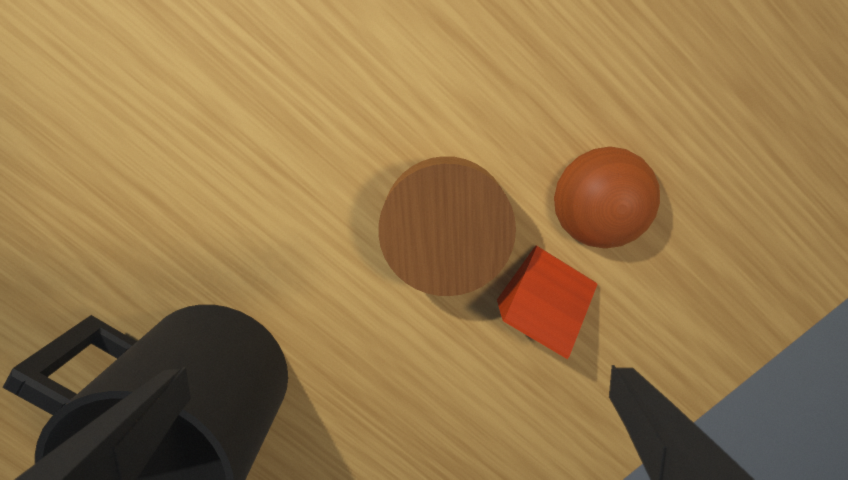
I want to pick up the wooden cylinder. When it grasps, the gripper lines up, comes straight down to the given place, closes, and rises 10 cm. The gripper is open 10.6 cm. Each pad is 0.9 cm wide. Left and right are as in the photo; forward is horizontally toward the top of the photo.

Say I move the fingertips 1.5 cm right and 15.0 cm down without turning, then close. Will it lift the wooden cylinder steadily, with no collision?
Yes

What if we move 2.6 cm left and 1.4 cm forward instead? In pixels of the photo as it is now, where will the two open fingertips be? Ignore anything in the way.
[78, 331] and [509, 328]

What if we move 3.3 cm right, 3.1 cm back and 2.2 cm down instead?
[339, 433] and [686, 432]

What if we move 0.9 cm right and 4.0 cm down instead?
[271, 316] and [599, 314]
